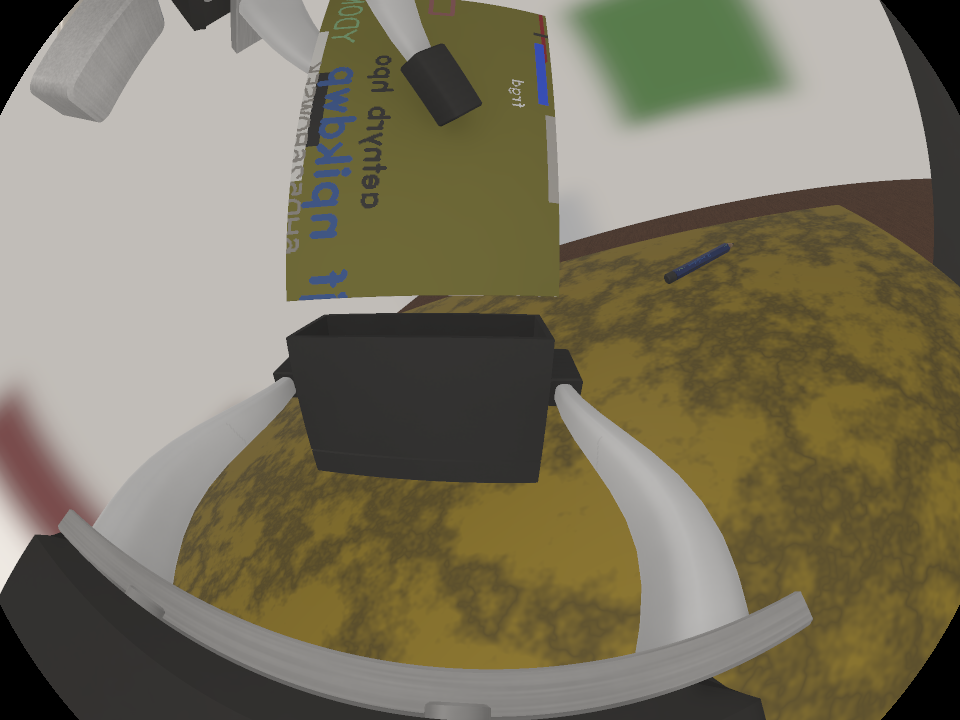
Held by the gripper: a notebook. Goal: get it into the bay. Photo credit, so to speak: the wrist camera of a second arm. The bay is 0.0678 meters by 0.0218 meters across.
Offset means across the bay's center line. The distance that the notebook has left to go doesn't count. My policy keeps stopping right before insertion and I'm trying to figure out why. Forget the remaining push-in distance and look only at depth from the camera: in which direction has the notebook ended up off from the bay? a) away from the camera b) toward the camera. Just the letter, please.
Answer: b
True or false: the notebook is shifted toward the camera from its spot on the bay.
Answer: True
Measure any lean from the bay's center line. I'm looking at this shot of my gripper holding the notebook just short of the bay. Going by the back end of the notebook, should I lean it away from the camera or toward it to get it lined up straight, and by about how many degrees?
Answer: Toward the camera, 10°
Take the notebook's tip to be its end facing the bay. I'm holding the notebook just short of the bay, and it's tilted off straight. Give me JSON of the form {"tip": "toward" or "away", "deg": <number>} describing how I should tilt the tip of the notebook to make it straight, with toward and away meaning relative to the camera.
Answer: {"tip": "away", "deg": 10}
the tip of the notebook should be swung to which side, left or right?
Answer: right
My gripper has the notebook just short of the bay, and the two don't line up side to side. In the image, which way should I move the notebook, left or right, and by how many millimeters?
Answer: Left, 1.7 mm
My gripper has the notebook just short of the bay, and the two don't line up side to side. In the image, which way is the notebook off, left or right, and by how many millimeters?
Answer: Right, 1.7 mm
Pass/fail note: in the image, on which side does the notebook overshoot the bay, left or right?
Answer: Right
